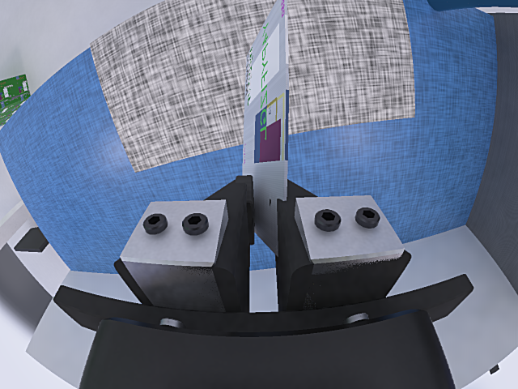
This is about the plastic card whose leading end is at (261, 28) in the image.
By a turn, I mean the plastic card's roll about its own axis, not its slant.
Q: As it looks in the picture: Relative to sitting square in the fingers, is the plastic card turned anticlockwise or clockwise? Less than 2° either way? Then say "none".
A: Clockwise

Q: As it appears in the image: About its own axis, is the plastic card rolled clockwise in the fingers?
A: Yes

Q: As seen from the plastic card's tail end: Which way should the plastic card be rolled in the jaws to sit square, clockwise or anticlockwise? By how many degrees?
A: 16.0° anticlockwise

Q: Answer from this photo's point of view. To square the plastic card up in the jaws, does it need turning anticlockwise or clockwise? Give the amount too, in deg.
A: 16.0° anticlockwise
